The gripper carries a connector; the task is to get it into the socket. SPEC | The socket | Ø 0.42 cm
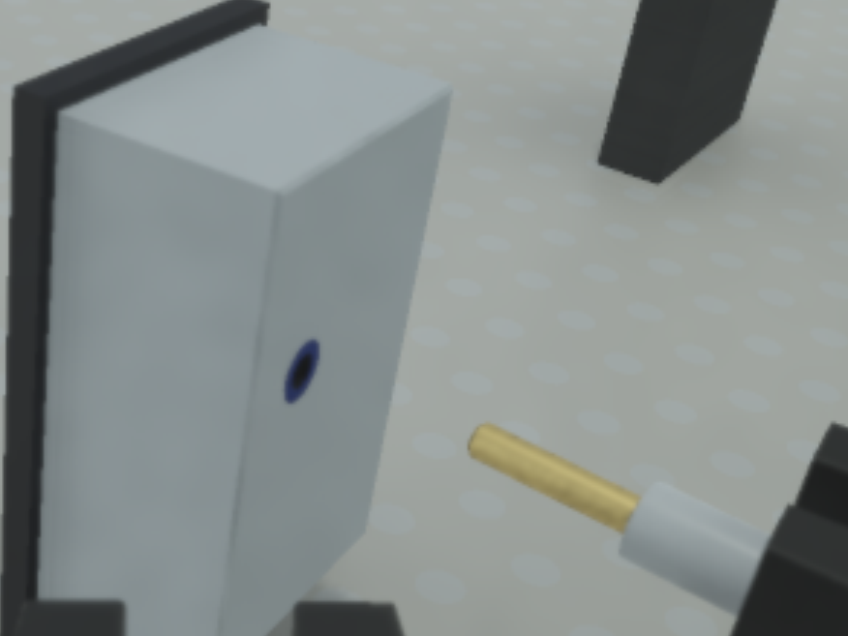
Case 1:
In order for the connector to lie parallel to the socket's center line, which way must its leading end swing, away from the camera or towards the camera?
Towards
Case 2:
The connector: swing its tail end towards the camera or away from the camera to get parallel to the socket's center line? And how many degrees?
Away, 6°
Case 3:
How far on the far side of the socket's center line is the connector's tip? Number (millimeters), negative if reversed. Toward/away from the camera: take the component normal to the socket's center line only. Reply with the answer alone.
0.9
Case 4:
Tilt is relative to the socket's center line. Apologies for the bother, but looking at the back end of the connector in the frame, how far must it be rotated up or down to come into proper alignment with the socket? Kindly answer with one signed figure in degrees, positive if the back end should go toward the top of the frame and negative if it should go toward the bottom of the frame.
+4°
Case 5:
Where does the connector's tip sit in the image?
(475, 437)
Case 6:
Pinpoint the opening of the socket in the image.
(301, 371)
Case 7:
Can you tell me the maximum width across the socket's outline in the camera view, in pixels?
40 px
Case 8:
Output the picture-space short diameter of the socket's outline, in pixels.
15 px
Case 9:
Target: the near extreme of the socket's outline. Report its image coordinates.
(295, 368)
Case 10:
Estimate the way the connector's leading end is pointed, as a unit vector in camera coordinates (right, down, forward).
[-0.76, -0.41, 0.51]
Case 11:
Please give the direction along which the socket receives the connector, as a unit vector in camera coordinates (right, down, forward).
[-0.83, -0.36, 0.43]
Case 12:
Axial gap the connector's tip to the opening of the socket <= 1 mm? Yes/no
No
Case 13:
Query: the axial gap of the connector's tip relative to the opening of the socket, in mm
19.5 mm
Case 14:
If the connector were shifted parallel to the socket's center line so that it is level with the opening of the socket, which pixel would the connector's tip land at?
(307, 367)
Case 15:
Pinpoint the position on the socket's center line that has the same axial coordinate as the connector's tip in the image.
(470, 442)
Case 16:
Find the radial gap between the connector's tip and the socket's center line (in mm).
1.1 mm
